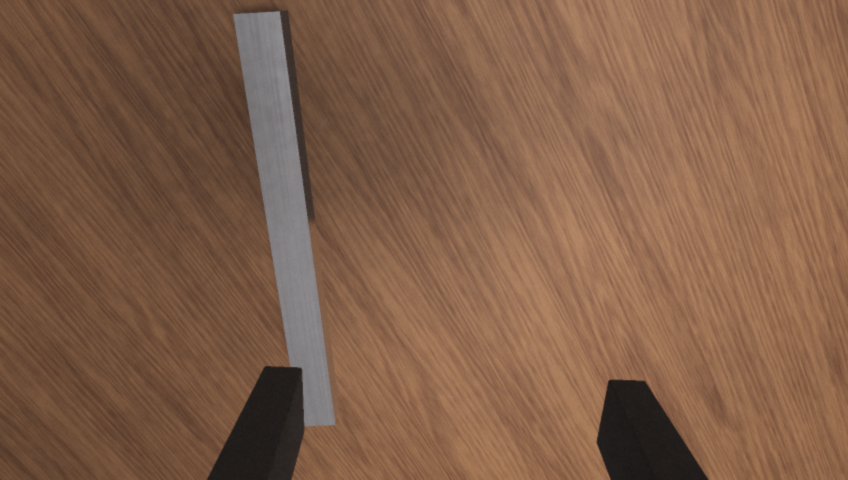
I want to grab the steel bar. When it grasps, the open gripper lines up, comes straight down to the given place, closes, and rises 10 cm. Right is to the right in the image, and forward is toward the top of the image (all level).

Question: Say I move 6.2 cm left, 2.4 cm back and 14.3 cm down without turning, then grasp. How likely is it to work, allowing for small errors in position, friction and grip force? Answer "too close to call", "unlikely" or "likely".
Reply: likely
